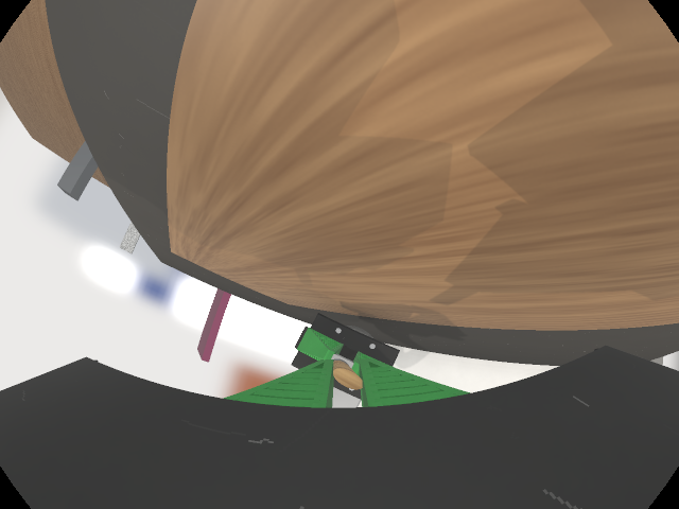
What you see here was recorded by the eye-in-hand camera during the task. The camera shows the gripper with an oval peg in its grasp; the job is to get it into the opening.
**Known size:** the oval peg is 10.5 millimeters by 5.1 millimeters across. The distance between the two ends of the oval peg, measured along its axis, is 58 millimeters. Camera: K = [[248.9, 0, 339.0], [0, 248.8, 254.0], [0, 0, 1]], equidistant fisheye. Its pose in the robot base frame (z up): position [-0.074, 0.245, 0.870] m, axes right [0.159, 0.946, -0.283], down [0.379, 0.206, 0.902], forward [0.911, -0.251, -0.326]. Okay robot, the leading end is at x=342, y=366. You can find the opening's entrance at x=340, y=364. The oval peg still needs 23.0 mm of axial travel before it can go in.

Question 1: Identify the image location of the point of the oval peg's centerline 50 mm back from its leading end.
x=346, y=376
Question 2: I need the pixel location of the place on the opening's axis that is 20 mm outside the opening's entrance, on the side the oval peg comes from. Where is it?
x=339, y=366
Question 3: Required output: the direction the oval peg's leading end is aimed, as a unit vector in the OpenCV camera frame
[-0.02, 0.37, 0.93]
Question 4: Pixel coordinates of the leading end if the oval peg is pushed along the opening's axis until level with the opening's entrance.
x=343, y=364
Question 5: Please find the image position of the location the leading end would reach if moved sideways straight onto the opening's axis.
x=338, y=366
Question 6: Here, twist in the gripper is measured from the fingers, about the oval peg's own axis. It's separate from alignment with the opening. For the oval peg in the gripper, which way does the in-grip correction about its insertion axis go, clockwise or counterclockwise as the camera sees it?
counterclockwise
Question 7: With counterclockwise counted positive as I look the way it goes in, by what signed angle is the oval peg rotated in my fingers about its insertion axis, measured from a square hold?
-32°
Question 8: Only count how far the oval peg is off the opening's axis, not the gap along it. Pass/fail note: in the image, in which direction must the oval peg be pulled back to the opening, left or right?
Left
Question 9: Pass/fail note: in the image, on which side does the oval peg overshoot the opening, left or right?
Right
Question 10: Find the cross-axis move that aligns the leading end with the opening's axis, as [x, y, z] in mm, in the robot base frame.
[-0.2, -1.6, 0.5]
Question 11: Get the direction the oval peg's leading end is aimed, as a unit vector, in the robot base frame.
[0.98, -0.18, 0.04]
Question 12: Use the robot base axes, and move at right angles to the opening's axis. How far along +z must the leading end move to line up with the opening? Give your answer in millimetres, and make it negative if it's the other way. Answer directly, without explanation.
0.5
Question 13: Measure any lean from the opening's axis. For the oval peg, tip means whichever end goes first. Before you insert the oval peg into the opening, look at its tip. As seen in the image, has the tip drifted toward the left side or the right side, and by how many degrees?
The left side, 4 degrees
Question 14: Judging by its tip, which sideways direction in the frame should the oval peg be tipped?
Right
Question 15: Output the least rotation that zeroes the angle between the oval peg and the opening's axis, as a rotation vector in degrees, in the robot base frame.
[0, 1, 4]
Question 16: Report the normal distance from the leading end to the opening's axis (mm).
1.7 mm
